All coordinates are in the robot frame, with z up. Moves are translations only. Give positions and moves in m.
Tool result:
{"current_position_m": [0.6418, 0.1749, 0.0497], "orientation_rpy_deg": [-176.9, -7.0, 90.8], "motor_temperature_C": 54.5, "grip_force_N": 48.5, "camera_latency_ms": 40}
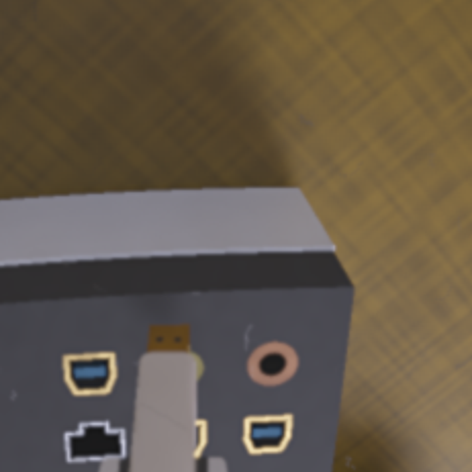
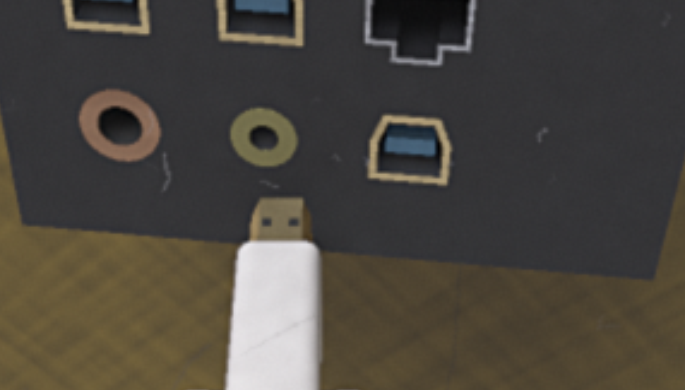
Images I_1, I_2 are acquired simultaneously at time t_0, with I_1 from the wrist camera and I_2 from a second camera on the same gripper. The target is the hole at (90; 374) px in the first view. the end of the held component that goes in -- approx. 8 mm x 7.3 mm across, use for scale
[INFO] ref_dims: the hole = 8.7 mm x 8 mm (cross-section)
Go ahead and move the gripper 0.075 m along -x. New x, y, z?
[0.5668, 0.1749, 0.0497]
